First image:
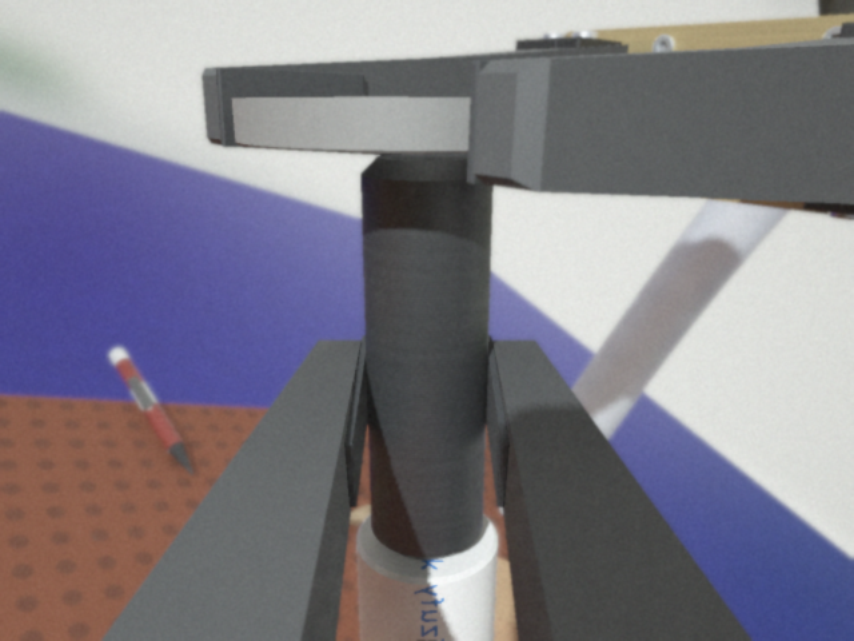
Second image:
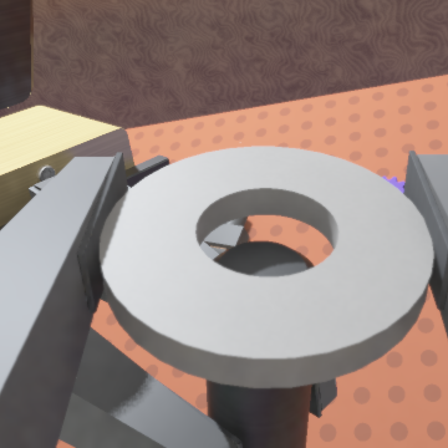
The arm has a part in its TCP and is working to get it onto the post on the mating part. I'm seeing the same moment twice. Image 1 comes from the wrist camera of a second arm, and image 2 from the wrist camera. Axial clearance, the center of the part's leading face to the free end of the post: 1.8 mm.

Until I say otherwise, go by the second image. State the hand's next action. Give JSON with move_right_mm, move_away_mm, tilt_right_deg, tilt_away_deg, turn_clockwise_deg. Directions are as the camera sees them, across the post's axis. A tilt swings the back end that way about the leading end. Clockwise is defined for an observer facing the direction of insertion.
{"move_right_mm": -0.6, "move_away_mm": -0.6, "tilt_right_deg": 0, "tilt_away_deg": 0, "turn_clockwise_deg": 0}
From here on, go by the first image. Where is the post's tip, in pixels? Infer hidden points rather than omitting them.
[426, 156]
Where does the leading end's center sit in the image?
[420, 141]
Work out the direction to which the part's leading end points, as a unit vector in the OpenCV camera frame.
[0.00, 0.95, 0.31]
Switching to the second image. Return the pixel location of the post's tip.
[261, 269]
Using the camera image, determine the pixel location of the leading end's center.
[266, 256]
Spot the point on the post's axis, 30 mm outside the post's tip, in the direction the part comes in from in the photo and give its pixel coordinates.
[266, 65]
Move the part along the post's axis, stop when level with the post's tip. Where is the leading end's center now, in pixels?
[266, 266]
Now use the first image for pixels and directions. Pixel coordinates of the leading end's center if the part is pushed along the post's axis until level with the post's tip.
[420, 156]
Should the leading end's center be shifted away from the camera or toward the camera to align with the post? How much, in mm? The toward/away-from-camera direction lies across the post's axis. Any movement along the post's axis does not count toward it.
0 mm
